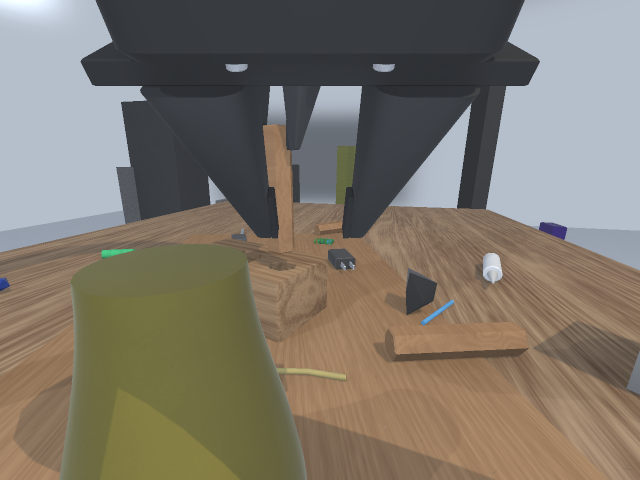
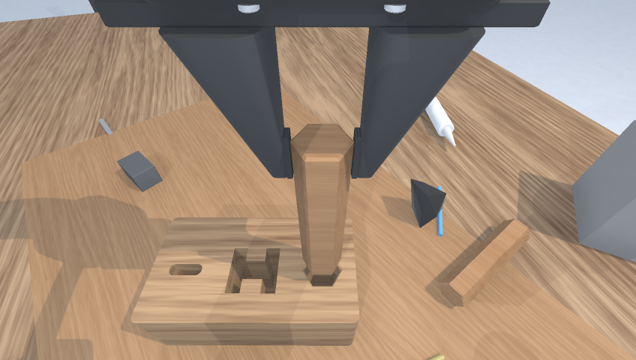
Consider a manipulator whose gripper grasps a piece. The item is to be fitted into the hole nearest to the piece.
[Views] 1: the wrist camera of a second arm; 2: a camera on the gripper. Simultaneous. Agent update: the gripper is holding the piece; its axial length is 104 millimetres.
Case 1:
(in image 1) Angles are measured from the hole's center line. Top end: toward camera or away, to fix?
away
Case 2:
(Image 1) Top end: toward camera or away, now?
toward
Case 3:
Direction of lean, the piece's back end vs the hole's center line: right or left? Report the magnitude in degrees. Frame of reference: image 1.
1 degree left
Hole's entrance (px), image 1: (282, 265)
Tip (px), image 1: (281, 249)
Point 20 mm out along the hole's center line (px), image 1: (281, 244)
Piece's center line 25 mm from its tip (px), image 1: (280, 222)
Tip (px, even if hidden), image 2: (321, 259)
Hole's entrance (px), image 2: (322, 269)
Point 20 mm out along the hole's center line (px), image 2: (322, 255)
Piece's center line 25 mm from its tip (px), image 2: (321, 240)
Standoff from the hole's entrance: 15.2 mm
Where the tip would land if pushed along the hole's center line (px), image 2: (321, 270)
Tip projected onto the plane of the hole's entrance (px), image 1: (282, 265)
